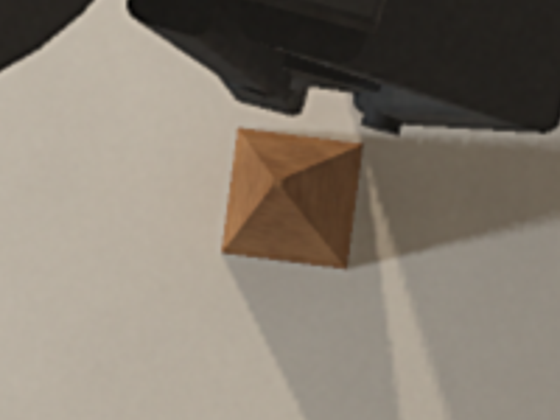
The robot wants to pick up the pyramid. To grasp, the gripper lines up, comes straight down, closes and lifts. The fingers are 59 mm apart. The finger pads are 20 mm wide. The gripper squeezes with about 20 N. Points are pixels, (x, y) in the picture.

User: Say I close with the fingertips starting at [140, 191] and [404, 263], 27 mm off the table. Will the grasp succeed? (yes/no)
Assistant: yes
